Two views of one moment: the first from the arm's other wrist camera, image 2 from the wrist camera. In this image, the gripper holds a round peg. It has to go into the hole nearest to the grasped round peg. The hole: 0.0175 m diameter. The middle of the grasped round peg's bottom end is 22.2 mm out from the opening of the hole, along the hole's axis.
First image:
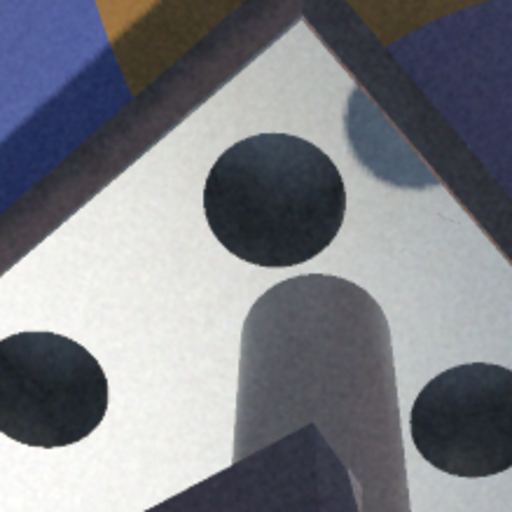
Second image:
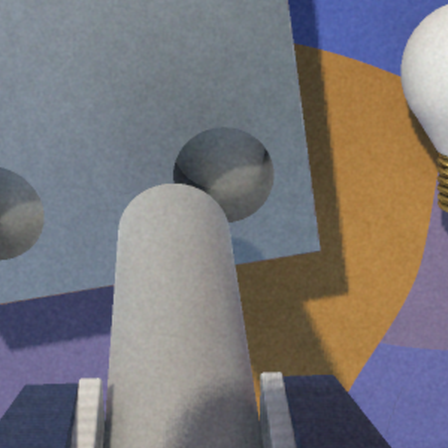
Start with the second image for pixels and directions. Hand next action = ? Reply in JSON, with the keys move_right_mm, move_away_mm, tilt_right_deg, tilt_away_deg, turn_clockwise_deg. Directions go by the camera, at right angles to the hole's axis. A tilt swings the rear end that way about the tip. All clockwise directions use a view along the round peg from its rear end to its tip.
{"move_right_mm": 8.8, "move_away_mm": 0.0, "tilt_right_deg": 0, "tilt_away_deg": -1, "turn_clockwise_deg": 0}
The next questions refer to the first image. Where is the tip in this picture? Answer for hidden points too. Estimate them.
[315, 336]
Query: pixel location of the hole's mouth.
[274, 201]
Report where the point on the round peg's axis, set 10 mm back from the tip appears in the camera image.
[316, 376]
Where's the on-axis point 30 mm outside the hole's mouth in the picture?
[268, 307]
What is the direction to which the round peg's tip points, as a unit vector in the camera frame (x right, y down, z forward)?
[-0.02, -0.51, 0.86]
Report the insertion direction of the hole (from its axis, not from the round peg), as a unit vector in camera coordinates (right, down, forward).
[-0.01, -0.53, 0.85]
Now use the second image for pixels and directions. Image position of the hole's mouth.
[223, 176]
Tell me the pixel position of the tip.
[174, 230]
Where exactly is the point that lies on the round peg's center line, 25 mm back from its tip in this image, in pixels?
[177, 306]
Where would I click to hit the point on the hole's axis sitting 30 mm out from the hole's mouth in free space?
[234, 246]
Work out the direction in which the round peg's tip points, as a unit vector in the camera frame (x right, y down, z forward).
[-0.12, -0.50, 0.86]
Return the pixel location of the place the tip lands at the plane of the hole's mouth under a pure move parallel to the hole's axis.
[172, 179]
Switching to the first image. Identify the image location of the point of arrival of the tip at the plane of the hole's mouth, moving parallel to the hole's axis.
[315, 256]
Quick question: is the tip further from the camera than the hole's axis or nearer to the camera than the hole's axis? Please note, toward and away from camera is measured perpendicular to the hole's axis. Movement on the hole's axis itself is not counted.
further
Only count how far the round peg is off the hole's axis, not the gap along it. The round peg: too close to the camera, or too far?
Too far
